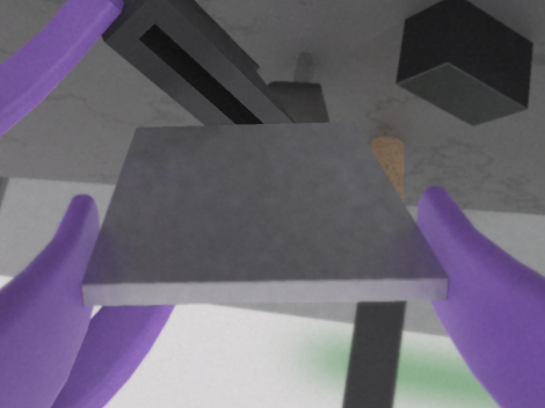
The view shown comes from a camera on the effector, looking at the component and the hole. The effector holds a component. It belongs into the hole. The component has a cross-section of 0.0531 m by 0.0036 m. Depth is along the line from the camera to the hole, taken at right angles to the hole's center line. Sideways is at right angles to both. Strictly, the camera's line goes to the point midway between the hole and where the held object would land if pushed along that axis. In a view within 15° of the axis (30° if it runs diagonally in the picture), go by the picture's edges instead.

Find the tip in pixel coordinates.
[244, 131]

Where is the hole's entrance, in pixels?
[214, 92]

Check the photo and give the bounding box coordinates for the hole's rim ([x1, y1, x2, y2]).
[138, 23, 277, 148]

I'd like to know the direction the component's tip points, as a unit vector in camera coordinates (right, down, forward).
[0.02, -0.38, 0.93]

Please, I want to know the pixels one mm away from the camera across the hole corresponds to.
3.0

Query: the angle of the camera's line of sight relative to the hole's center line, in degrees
42°

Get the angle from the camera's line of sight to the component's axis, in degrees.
17°

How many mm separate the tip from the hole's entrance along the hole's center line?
13 mm

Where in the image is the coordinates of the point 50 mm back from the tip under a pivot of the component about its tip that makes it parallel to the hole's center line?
[344, 278]

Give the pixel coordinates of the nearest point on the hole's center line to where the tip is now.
[235, 123]

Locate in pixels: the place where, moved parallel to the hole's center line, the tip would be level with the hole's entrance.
[224, 100]

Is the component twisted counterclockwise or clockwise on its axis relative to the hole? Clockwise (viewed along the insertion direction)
counterclockwise

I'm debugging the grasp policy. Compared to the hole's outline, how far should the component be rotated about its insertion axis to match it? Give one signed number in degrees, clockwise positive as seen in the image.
50°

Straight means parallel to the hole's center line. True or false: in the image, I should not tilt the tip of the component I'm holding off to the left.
False

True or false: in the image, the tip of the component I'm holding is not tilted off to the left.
True

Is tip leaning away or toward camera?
away

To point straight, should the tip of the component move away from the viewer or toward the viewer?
toward

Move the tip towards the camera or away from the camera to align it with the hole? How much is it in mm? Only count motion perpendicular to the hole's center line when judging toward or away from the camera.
towards, 4 mm

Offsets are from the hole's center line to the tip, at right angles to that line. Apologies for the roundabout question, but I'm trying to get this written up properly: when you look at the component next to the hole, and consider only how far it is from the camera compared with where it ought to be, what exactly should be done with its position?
Move it closer to the camera
